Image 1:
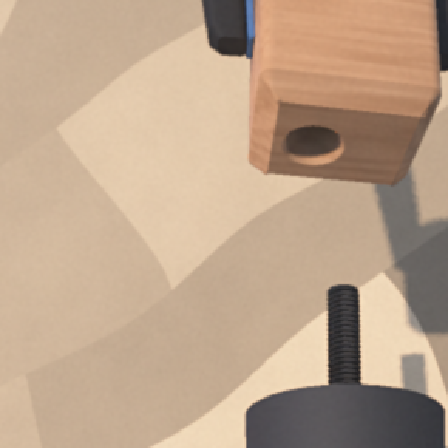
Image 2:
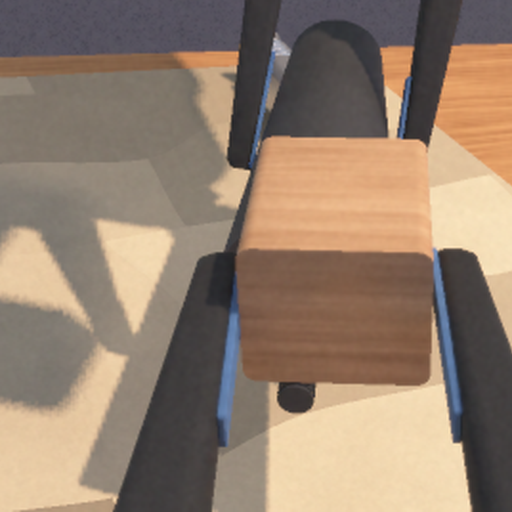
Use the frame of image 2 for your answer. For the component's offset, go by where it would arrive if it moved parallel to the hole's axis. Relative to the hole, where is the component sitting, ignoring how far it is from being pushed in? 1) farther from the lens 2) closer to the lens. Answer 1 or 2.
1
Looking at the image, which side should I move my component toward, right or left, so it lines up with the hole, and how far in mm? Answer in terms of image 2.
Right, 8.3 mm
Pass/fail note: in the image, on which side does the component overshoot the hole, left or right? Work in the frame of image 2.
Left
